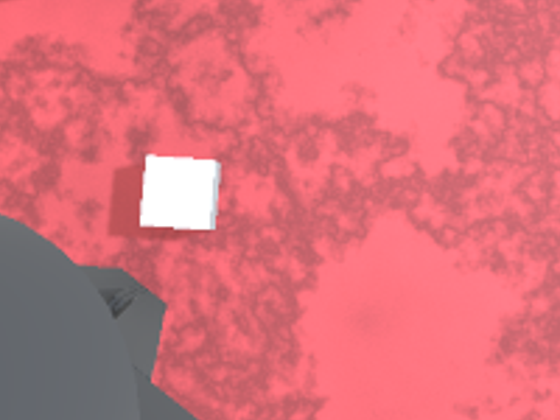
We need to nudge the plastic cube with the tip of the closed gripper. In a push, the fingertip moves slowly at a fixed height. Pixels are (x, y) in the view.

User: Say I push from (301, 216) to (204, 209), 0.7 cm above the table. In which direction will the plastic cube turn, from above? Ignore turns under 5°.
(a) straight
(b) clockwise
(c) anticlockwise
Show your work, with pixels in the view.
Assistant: In the view, it goes mostly left.
The center of mass is at (181, 193).
The push's line passes below the center of mass.
Pushing left, below the center of mass, turns it clockwise.
Answer: b
